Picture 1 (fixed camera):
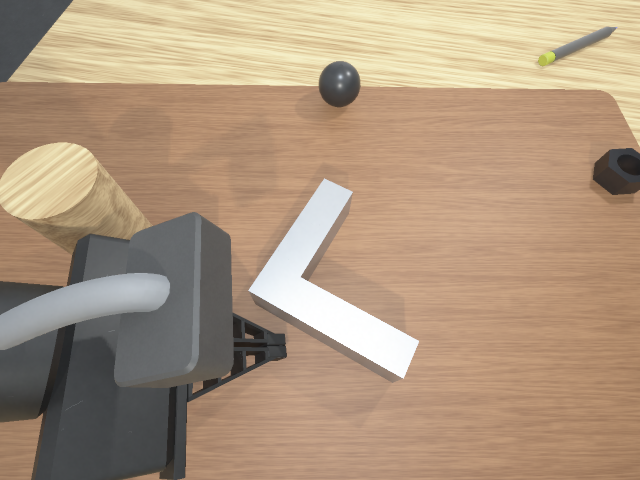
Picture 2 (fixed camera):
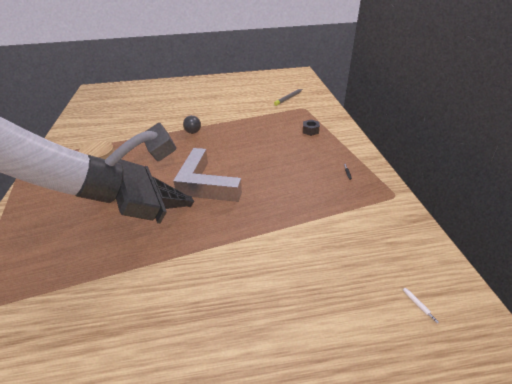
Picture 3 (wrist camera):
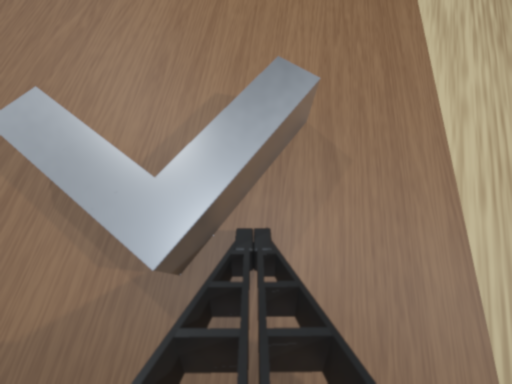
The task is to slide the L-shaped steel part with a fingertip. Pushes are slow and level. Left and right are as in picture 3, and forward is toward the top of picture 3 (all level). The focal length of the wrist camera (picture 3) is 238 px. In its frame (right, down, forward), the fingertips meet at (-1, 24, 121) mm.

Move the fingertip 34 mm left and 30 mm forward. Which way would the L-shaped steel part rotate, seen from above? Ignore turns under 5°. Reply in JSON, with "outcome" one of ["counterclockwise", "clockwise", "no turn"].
{"outcome": "no turn"}
